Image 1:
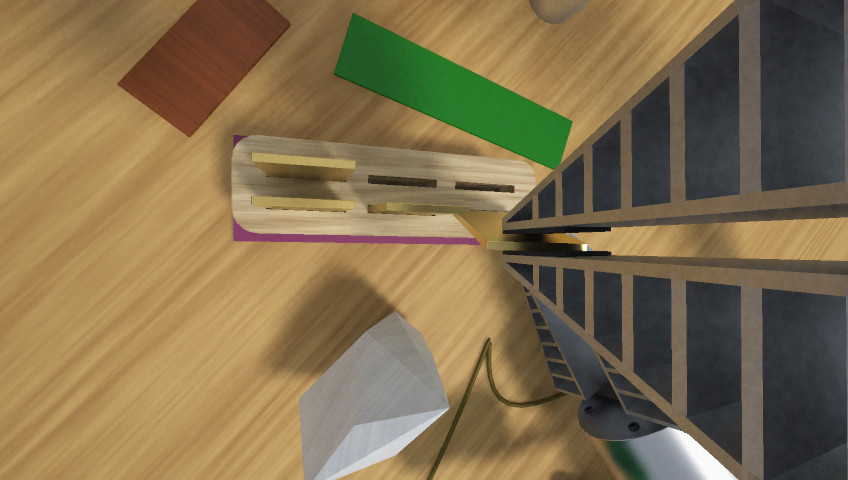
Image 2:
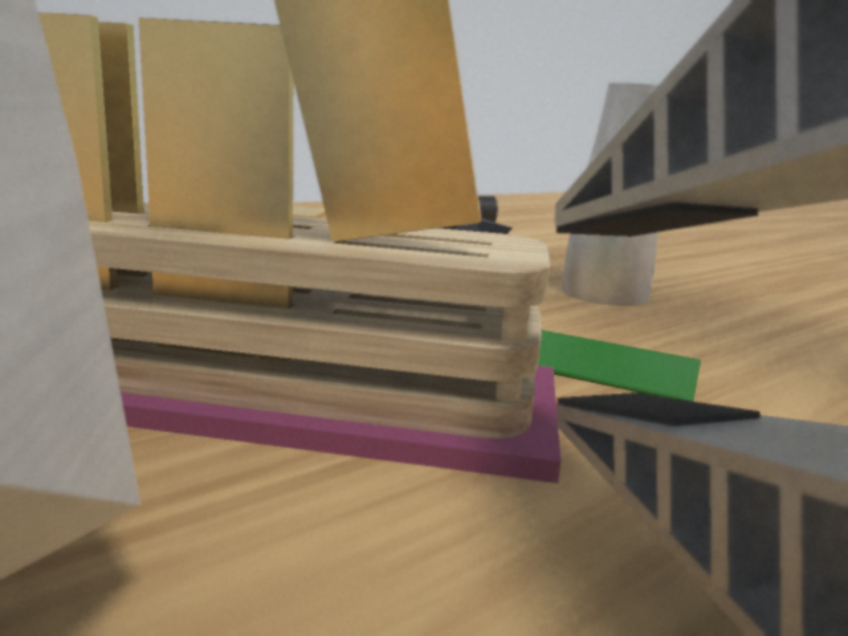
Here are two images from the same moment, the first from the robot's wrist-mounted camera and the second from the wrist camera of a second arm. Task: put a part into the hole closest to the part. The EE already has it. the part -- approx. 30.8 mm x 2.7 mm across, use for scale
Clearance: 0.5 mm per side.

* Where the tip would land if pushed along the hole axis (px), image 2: (405, 248)
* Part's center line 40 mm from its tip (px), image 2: (365, 19)
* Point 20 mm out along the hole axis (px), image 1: (504, 213)
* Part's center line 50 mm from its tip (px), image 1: (518, 234)
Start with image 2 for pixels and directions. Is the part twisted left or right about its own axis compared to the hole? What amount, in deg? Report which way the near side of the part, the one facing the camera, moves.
Right, 1°
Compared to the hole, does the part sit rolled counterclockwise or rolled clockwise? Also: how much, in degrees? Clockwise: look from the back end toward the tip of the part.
Counterclockwise, 1°
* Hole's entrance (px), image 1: (484, 214)
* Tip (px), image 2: (406, 230)
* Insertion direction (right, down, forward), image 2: [-0.06, 0.95, 0.30]
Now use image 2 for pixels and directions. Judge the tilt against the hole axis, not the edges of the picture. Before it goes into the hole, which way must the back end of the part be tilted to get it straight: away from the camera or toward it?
The back end must be tilted 7° away from the camera.
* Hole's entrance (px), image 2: (411, 248)
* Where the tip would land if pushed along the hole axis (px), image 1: (482, 213)
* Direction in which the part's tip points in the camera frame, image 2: [0.17, 0.90, 0.41]
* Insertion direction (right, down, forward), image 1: [-0.30, -0.07, 0.95]
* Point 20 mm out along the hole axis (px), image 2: (416, 148)
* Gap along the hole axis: 3.6 mm
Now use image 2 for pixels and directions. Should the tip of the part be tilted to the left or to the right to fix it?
The tip should be tilted to the left.
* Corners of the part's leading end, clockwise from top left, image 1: (453, 209), (517, 212), (516, 217), (453, 215)
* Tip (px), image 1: (485, 213)
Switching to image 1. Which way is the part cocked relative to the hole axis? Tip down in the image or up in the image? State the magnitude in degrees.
Up, 8°
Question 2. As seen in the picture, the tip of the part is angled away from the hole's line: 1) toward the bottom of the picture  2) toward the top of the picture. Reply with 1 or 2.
2
